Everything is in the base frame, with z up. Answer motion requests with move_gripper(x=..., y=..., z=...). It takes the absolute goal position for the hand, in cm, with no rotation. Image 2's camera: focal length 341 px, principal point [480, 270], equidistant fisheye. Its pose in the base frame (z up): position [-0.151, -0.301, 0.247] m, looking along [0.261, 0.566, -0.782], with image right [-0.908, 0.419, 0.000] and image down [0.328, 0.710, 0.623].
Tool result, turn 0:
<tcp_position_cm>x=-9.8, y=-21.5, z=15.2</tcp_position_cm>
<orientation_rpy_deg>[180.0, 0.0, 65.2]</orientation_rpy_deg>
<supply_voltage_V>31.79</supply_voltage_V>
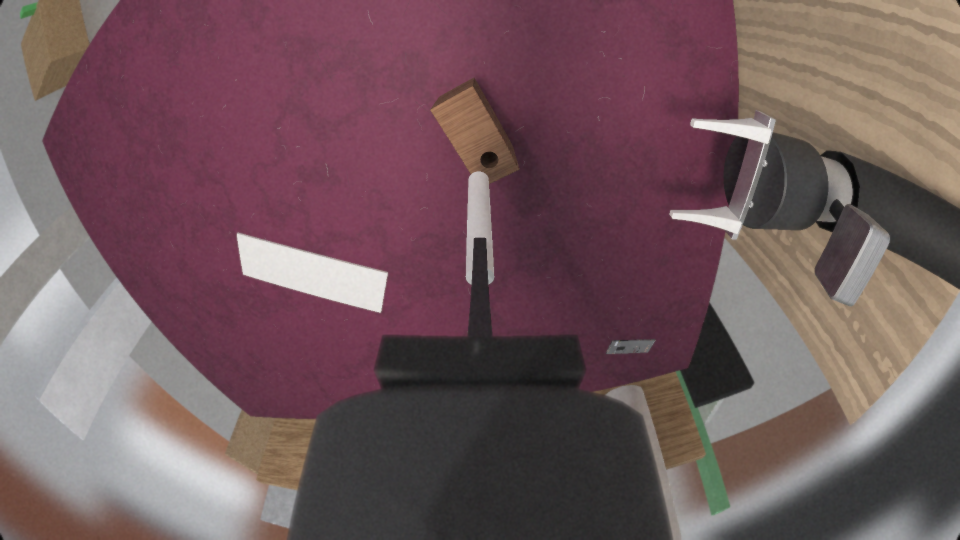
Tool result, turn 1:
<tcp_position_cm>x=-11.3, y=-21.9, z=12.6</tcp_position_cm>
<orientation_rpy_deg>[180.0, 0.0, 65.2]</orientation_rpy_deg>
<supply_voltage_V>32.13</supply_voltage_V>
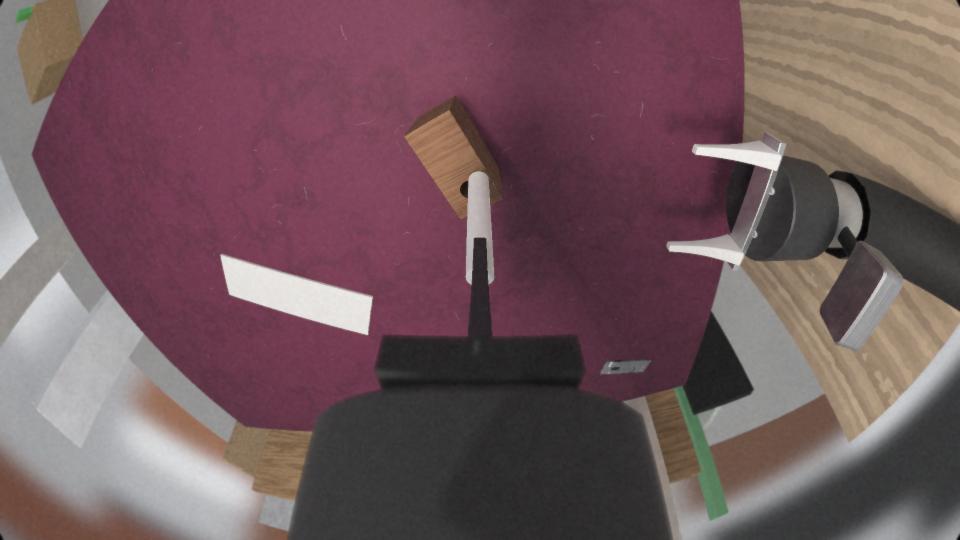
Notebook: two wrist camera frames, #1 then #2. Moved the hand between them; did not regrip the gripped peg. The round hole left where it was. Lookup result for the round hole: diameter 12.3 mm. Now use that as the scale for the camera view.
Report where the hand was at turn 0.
x=-9.8, y=-21.5, z=15.2
